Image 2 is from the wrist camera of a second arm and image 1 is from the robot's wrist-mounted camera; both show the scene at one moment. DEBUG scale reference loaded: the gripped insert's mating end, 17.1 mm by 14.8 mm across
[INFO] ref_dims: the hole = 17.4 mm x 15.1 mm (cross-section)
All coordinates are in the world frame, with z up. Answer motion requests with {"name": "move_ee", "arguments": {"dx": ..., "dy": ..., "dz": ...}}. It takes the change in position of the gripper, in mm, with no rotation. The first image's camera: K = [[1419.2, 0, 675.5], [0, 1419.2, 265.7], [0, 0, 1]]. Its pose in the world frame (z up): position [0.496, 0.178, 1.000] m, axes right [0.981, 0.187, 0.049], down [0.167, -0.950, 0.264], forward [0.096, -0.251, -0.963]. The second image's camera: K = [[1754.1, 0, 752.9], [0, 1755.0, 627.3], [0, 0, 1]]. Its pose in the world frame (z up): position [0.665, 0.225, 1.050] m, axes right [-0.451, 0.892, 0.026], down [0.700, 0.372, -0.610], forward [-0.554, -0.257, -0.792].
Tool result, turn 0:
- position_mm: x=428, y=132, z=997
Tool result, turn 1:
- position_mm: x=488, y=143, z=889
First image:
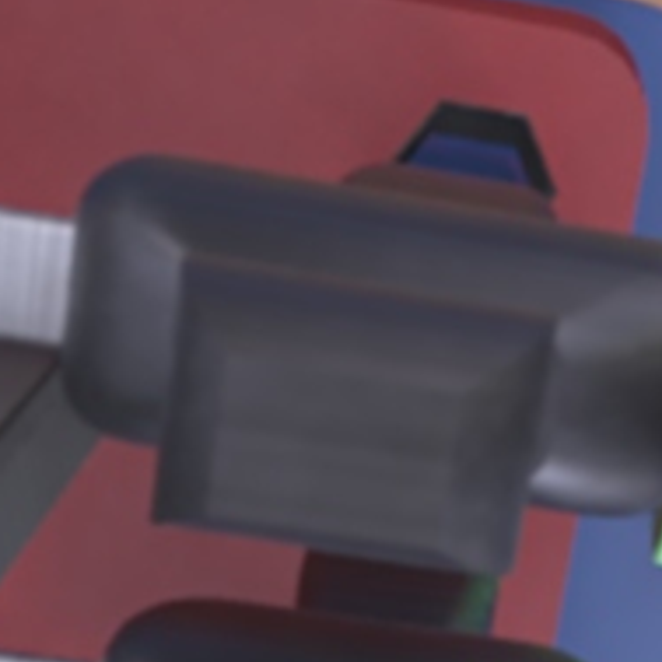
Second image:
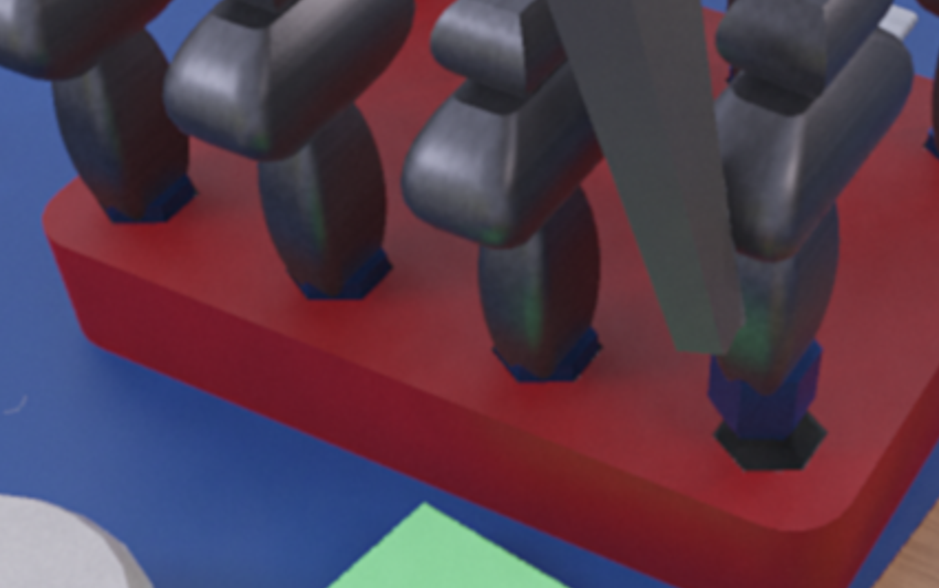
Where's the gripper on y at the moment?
143
